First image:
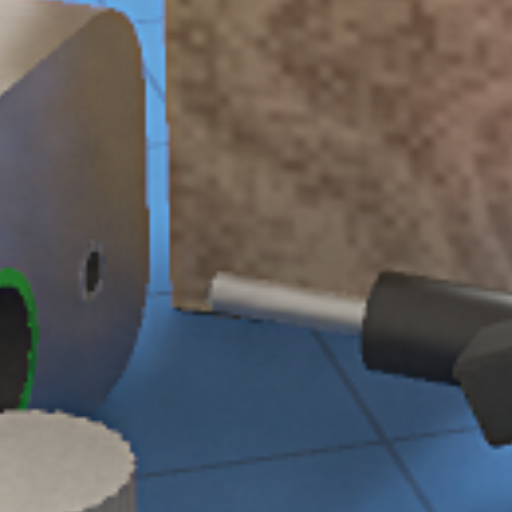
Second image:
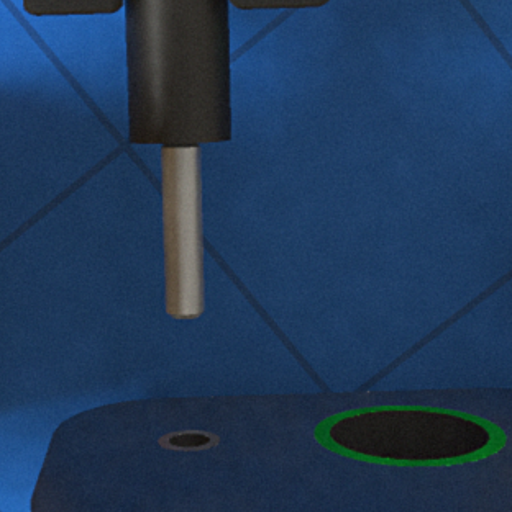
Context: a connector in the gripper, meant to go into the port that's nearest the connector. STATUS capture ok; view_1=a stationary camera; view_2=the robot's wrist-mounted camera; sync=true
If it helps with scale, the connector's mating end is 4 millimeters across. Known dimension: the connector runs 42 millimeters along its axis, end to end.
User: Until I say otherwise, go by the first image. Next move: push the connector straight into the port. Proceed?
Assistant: Yes. It's lined up and straight, so slide it straight in.
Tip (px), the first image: [212, 290]
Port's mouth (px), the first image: [92, 271]
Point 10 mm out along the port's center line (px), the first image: [182, 286]
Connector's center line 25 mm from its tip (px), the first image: [445, 332]
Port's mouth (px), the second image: [189, 440]
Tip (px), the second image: [185, 316]
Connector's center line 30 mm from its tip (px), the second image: [177, 19]
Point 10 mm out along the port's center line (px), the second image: [186, 347]
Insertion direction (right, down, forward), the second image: [0.03, 0.99, 0.15]
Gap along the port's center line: 13 mm
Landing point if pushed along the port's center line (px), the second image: [189, 441]
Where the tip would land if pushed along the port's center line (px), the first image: [92, 270]
